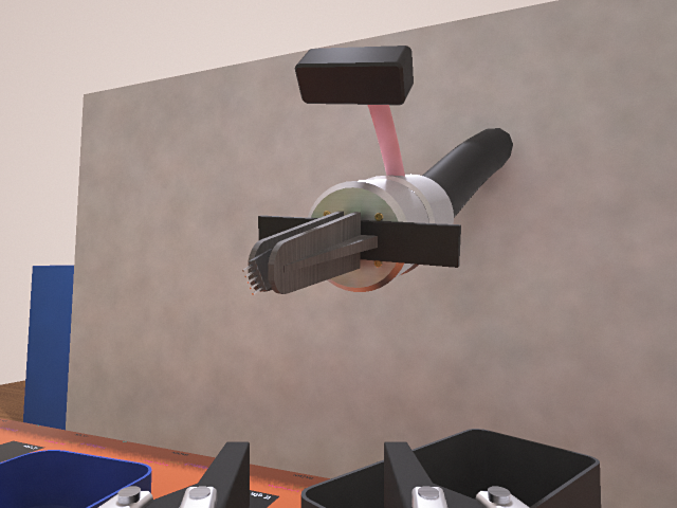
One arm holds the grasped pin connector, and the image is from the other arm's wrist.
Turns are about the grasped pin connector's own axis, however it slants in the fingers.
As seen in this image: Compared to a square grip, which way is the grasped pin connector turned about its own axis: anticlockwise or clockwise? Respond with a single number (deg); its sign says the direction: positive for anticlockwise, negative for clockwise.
18.8
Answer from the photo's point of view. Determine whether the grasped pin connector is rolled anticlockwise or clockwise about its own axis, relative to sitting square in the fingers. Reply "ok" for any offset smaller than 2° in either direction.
Anticlockwise
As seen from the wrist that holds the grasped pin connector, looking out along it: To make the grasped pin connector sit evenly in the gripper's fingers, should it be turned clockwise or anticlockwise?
Anticlockwise
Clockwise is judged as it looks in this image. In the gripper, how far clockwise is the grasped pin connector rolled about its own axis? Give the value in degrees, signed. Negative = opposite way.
-18.8
